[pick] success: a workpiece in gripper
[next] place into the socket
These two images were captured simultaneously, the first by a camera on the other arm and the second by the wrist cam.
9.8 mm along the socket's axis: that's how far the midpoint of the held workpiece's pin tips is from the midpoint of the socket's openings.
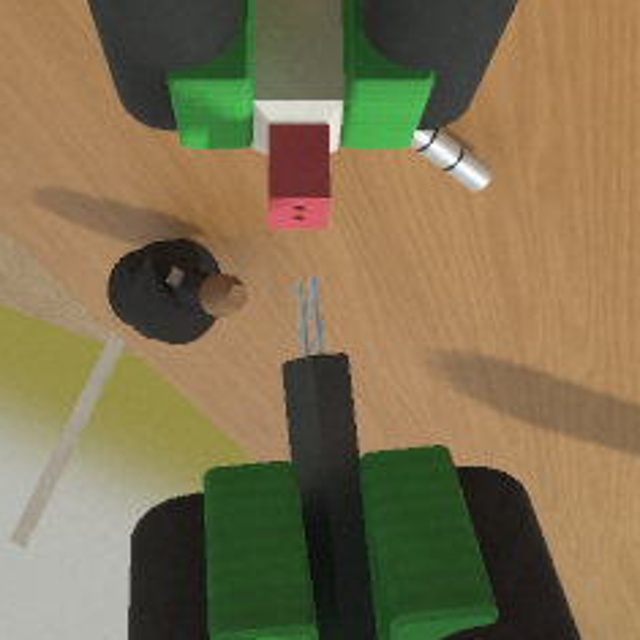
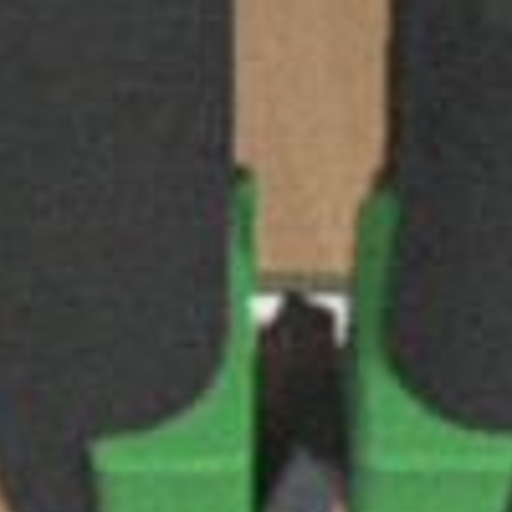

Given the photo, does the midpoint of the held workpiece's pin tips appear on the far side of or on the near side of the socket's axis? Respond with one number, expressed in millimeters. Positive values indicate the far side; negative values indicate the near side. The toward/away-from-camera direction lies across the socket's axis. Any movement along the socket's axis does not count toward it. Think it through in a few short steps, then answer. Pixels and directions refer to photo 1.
Photo 1: tip at (305,279), socket at (298,213)
Photo 2: tip at (287,301), socket at (291,401)
Let g be the gap along the axis, d the offset away from photo 1's camera, and s the offset to the right in photo 1
s ≈ 0.6 mm
In photo 1 it looks 6.0 mm out along the axis: 0.93 g + 0.37 d = 6.0
In photo 2 it looks -6.0 mm out along the axis: 0.21 g + 0.92 d - 0.34 s = -6.0
Solving: g = 9.9 mm, d = -8.5 mm
Answer: -8.5

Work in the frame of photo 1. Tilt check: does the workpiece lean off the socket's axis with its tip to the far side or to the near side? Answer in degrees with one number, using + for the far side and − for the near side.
-10

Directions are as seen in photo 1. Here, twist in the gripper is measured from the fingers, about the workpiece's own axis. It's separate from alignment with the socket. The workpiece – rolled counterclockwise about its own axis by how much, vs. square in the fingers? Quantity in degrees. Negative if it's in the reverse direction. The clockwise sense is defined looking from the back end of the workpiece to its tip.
-25

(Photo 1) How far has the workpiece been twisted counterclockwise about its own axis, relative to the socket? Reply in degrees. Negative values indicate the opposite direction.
-25

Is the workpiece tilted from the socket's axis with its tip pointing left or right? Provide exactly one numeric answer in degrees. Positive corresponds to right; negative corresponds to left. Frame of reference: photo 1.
-5
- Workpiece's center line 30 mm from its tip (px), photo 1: (342,626)
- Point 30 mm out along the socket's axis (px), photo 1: (301,519)
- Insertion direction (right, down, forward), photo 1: [0.00, -0.93, 0.37]
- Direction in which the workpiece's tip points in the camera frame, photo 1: [-0.10, -0.98, 0.19]
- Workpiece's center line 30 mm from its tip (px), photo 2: (300,491)
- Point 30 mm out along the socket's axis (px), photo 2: (254,507)
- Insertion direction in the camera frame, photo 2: [0.11, -0.36, 0.93]
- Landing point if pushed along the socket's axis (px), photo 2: (297,278)
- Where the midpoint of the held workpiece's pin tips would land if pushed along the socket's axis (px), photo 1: (304,180)

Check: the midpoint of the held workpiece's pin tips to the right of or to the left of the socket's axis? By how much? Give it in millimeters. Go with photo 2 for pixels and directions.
Right, 0.3 mm

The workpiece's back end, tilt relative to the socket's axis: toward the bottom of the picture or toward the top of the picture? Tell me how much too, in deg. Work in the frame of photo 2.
Down, 10°

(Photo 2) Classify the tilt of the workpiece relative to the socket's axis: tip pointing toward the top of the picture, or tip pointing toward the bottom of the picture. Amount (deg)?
Up, 10°
